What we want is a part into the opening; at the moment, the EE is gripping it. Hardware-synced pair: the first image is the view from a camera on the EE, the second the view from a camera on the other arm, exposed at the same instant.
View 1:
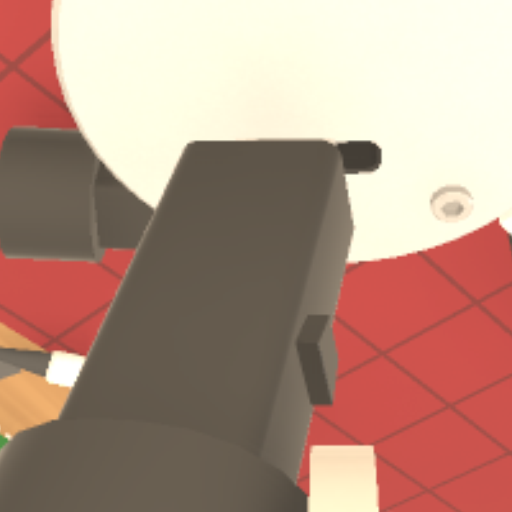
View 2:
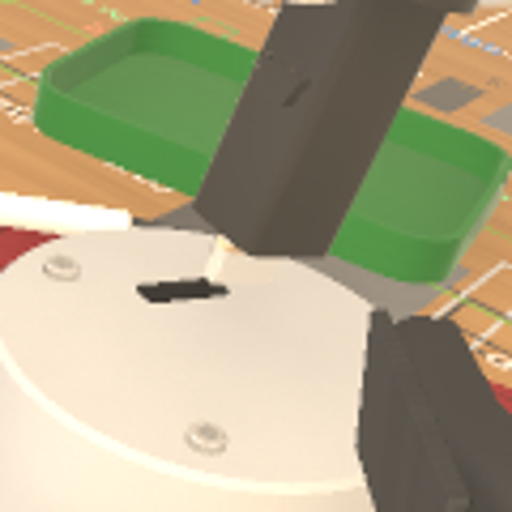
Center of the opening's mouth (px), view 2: (183, 290)
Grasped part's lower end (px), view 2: (236, 279)
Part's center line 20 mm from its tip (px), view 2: (291, 162)
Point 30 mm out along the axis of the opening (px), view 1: (321, 338)
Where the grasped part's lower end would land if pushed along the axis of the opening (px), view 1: (286, 118)
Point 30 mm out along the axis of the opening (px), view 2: (231, 112)
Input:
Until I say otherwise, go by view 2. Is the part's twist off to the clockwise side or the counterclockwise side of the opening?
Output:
counterclockwise
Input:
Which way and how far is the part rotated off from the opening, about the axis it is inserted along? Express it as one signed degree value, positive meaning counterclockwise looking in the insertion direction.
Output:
+7°
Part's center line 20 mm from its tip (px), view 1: (245, 263)
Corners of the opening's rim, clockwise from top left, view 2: (134, 286), (215, 278), (230, 293), (149, 302)
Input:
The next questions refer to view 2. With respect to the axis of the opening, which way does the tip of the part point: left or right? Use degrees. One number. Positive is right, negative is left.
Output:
-8
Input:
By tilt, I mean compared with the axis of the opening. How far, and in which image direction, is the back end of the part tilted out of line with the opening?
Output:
8° to the right
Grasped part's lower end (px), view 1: (284, 146)
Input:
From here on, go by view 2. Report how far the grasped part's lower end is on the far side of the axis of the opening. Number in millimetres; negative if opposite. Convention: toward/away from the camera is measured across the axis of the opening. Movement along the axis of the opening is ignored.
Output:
-2.4
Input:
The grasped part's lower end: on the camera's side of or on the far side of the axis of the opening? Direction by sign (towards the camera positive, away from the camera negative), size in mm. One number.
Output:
2.4
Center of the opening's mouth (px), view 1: (320, 158)
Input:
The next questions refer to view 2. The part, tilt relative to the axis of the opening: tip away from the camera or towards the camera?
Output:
Towards
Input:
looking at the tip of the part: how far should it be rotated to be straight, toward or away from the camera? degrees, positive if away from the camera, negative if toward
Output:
+6°
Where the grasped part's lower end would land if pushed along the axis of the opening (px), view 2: (227, 310)
